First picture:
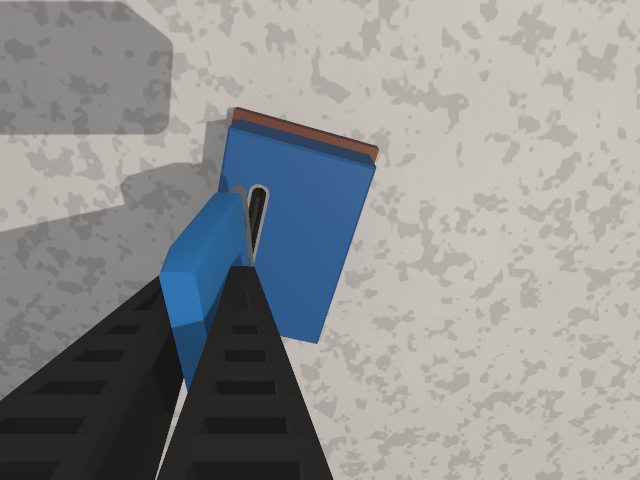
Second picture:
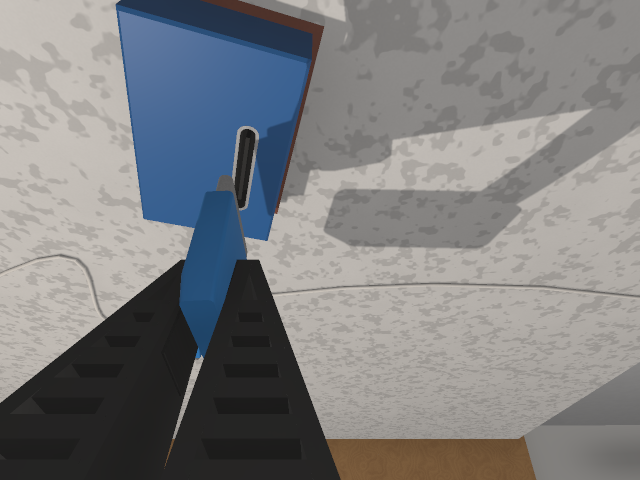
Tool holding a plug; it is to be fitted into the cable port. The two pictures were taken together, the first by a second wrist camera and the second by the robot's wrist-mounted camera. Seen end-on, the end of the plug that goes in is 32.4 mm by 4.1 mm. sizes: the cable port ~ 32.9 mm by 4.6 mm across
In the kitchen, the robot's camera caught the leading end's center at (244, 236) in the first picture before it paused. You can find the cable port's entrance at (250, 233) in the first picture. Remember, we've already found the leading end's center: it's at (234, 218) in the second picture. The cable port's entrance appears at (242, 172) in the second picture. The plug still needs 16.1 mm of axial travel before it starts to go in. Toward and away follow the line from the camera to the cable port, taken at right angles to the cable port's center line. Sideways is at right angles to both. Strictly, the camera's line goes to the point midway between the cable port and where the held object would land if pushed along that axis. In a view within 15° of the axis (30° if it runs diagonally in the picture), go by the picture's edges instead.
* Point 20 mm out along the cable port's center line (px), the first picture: (239, 259)
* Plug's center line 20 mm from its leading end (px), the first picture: (225, 273)
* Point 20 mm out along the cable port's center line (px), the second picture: (233, 213)
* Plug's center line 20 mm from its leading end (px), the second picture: (226, 265)
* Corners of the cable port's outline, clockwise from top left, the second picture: (241, 128), (256, 131), (244, 208), (231, 206)
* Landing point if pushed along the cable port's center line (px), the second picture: (242, 185)
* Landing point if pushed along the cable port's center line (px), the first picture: (253, 217)

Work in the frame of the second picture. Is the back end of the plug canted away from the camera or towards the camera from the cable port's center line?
Towards

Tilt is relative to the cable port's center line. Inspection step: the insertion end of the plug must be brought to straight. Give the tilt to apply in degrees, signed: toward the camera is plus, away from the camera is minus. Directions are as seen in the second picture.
5°

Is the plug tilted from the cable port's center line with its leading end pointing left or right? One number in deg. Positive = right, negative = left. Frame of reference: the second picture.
-2

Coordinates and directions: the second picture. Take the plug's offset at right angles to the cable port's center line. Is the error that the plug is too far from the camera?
Yes

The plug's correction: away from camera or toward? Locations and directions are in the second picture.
Toward the camera.

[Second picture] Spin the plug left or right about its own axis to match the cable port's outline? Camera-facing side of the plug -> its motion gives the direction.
Right

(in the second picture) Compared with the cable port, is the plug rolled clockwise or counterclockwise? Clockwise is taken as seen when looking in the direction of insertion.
Counterclockwise
